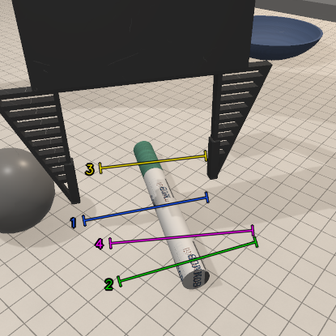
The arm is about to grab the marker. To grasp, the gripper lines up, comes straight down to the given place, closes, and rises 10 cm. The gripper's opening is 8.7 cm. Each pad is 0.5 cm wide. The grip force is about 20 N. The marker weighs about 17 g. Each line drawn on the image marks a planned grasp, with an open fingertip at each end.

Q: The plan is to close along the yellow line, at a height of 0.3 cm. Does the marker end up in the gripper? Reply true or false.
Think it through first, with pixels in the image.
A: Open fingertips: (100, 168) and (205, 155)
Way in: clear.
The fingers overlap it by 1.3 cm from their tips.
Width at the pads: 1.5 cm
Once gripped, the pads press on it head-on.
Weight: about 17 g
Center of mass: (164, 201), 5.7 cm horizontally from the middle of where it's gripped
The pads can hold that.
Answer: true
